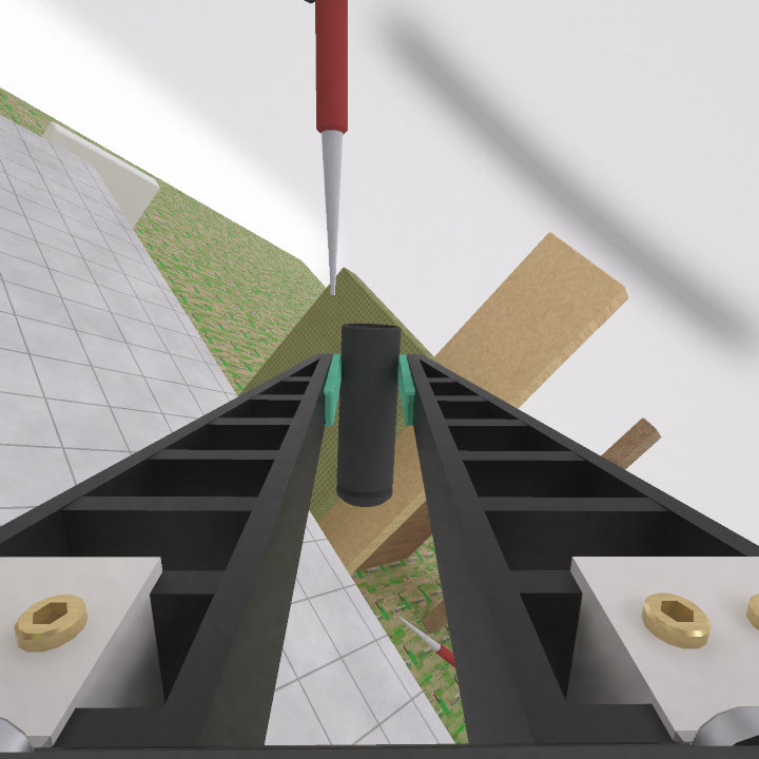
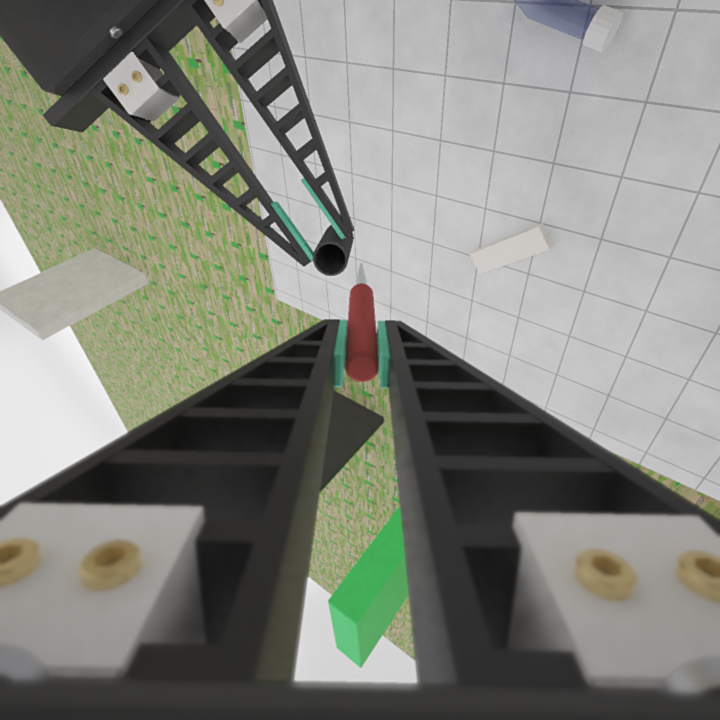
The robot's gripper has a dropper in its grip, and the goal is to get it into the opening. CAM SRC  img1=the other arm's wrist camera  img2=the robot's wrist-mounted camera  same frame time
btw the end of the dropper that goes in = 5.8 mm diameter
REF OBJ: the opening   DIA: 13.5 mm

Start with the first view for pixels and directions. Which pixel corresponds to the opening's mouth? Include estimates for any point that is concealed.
[371, 325]
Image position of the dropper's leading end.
[332, 294]
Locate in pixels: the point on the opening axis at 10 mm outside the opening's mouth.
[373, 287]
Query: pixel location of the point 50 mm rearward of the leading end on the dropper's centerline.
[331, 105]
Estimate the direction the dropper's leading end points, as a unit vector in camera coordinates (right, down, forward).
[-0.01, 0.99, 0.15]
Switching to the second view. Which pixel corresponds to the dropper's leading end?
[361, 264]
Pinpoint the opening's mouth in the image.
[330, 259]
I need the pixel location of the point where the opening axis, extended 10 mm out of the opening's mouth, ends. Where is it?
[328, 264]
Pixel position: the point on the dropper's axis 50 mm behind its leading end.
[361, 300]
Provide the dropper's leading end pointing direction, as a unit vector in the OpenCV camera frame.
[0.00, -0.41, 0.91]
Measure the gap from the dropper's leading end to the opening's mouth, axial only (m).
0.0075 m
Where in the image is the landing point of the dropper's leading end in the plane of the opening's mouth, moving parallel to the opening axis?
[361, 260]
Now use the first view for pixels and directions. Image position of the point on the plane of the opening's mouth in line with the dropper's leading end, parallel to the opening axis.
[332, 321]
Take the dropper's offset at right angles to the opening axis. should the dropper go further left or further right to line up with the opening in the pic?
further right
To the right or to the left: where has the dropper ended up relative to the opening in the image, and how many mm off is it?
To the left, 10.9 mm
